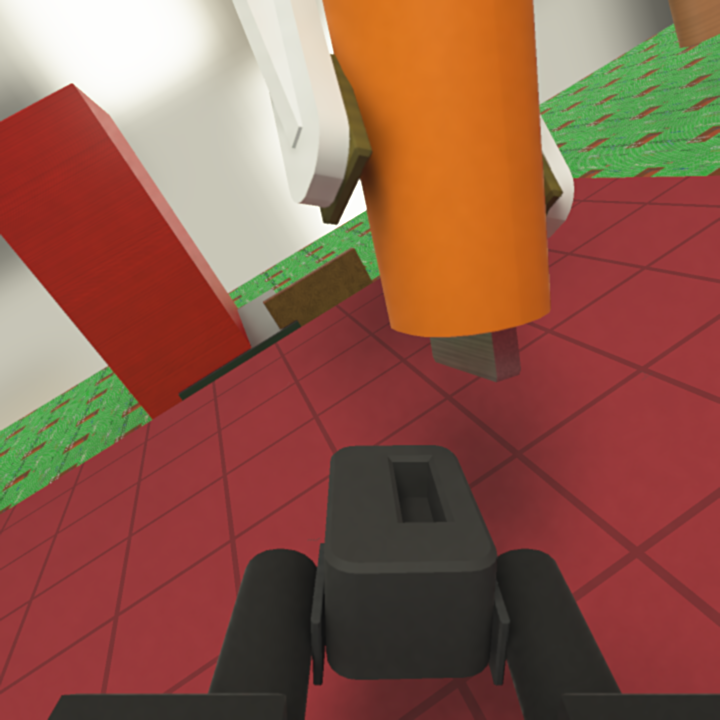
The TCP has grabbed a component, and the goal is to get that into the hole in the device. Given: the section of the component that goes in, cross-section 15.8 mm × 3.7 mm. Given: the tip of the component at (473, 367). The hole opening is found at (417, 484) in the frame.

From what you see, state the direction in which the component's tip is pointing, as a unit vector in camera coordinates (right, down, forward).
[0.18, 0.95, 0.24]
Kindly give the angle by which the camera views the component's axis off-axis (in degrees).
73 deg
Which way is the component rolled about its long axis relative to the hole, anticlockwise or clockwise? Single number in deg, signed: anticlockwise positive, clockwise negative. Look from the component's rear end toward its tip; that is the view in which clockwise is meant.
21
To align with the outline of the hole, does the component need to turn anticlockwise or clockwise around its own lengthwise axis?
Clockwise
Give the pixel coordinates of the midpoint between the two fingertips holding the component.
(447, 209)
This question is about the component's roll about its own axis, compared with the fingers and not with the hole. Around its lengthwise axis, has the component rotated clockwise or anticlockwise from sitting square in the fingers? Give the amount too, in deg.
Clockwise, 2 deg
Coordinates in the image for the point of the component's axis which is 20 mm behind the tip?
(453, 220)
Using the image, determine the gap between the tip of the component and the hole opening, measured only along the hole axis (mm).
18.2 mm
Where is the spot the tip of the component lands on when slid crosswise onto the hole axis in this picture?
(420, 366)
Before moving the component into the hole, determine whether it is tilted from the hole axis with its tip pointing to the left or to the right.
Right
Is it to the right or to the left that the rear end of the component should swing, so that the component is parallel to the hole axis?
Right
